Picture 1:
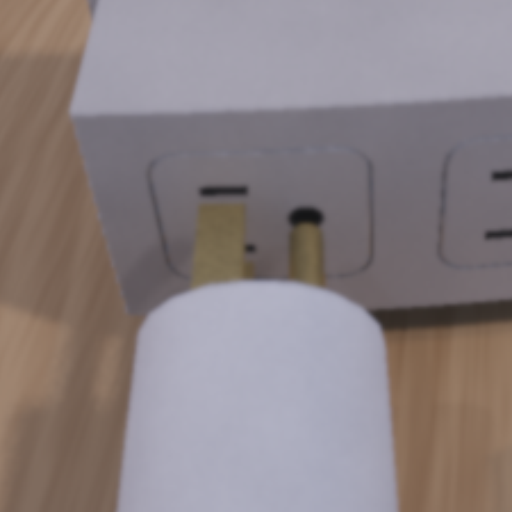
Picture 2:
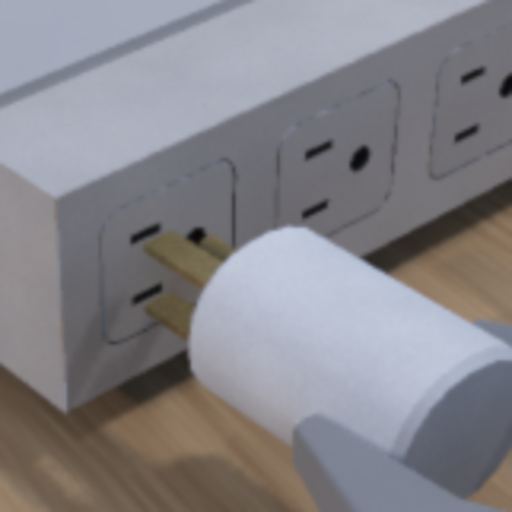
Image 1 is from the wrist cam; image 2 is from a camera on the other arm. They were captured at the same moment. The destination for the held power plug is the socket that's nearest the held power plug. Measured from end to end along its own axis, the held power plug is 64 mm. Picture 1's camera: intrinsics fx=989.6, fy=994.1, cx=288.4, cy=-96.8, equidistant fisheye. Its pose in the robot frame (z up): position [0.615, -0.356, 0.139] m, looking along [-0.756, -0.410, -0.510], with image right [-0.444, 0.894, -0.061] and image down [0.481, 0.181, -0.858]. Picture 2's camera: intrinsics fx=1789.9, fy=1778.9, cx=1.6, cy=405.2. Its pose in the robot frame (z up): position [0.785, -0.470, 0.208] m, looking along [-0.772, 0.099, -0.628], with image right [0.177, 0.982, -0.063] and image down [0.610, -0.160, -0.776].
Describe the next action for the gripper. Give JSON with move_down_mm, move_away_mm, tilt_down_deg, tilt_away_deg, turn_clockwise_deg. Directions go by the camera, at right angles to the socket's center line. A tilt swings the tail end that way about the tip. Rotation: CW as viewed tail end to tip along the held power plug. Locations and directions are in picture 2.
{"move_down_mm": 0.0, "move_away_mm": 0.0, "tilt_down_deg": 0, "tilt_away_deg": 0, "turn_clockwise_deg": 0}
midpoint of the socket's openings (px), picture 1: (264, 220)
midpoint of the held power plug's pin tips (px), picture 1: (263, 234)
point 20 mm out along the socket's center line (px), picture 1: (261, 336)
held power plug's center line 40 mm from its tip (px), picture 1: (258, 493)
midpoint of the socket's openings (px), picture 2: (169, 253)
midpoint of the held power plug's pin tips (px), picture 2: (179, 259)
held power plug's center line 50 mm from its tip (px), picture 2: (394, 396)
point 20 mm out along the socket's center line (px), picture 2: (248, 303)
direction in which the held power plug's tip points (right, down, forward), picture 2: [-0.60, -0.48, 0.65]
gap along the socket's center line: 0.26 cm
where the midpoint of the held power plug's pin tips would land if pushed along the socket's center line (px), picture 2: (169, 253)
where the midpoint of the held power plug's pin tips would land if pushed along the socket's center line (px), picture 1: (264, 219)
